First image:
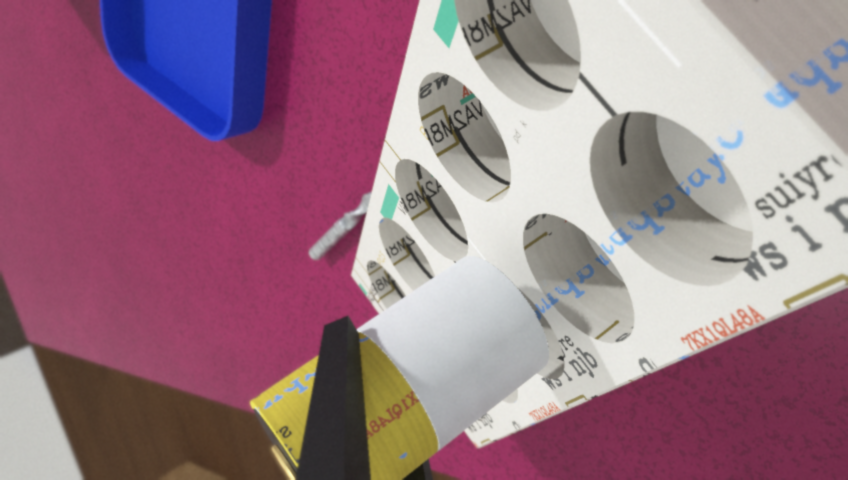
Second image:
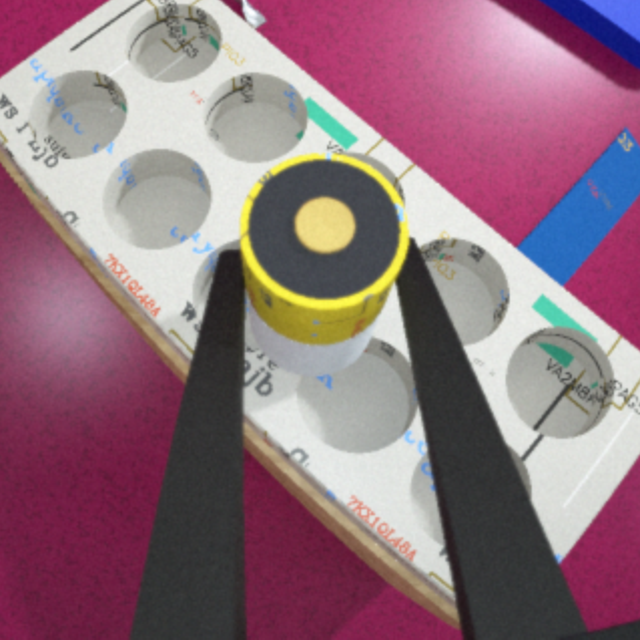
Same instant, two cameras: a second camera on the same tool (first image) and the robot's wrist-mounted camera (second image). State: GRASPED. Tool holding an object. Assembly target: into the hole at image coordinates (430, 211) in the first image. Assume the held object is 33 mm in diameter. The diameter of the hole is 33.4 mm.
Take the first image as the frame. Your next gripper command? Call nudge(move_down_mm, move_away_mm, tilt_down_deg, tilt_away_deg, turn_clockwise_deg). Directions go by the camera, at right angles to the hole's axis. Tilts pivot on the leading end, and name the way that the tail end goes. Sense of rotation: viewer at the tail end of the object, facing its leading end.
nudge(-32.7, 24.2, 0, 0, 0)
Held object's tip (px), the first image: (502, 312)
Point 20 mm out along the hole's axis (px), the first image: (372, 247)
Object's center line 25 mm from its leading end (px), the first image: (422, 370)
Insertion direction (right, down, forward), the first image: [0.79, -0.51, 0.35]
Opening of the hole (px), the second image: (350, 200)
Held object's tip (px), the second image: (312, 316)
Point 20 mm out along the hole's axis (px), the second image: (356, 169)
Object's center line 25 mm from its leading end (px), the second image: (316, 286)
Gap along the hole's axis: 9.1 mm
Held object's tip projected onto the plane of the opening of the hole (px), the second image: (310, 326)
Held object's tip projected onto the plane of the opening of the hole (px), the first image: (529, 292)

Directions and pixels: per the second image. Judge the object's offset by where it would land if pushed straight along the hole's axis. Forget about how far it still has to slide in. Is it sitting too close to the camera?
Yes

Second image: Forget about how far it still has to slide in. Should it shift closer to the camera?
No
